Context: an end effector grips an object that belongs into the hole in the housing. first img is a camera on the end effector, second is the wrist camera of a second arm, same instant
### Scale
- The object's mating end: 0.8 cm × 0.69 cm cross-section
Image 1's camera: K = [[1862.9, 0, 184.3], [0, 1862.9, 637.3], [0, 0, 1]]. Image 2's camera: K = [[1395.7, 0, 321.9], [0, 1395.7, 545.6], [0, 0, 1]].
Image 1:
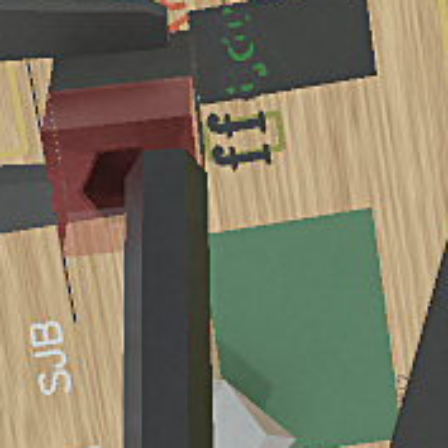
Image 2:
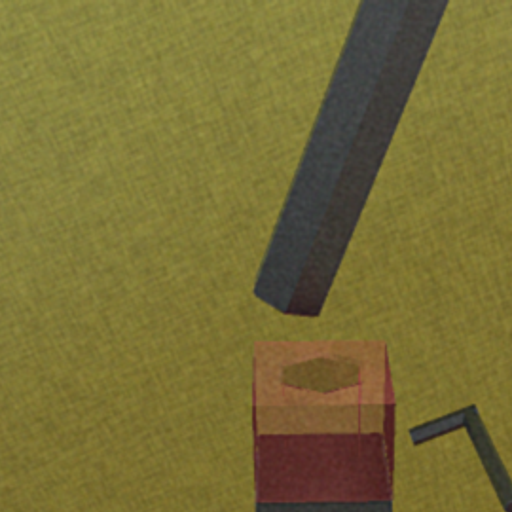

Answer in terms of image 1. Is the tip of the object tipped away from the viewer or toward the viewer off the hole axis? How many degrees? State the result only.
21° toward

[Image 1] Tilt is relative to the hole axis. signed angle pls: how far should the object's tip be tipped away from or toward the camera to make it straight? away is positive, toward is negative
+21°

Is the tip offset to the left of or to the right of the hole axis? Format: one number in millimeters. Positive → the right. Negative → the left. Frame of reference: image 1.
+4

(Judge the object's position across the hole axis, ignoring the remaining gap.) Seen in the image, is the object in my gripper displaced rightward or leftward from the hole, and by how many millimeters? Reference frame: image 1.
Rightward, 4 mm

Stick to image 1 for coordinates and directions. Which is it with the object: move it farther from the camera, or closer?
Move it farther from the camera, 4 mm.
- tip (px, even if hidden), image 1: x=166, y=172
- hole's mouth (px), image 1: x=125, y=188
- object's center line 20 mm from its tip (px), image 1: x=167, y=329
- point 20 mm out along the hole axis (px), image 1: x=119, y=276
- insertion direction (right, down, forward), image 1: [0.00, -0.60, 0.80]
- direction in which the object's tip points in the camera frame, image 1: [-0.01, -0.85, 0.53]
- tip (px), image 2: x=285, y=300
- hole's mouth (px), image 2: x=321, y=371
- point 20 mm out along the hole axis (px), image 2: x=321, y=171
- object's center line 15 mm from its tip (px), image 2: x=340, y=161
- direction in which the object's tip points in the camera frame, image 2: [-0.36, 0.78, 0.51]
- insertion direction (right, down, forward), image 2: [0.00, 0.85, 0.53]
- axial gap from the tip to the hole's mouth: 6 mm
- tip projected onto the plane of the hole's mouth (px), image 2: x=286, y=352
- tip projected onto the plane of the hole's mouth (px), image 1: x=167, y=149
